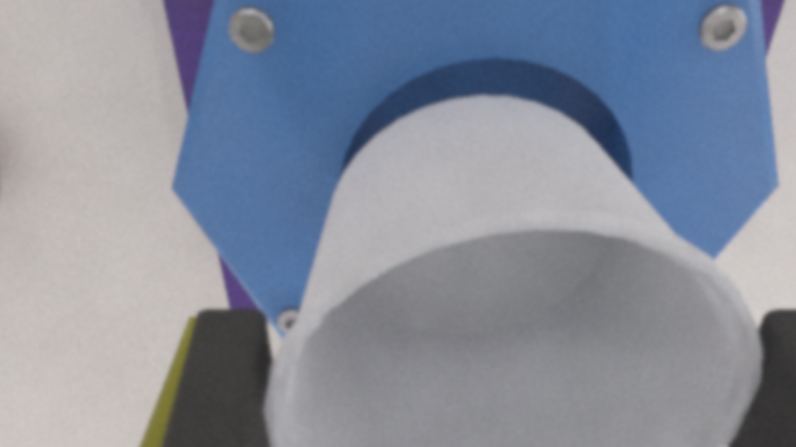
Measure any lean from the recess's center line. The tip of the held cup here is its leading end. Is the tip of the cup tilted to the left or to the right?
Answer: The tip is tilted to the left.
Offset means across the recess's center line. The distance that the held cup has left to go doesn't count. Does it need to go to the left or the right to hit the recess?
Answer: right
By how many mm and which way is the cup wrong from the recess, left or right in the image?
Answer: 2.4 mm left
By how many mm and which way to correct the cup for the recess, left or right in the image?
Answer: 2.4 mm right
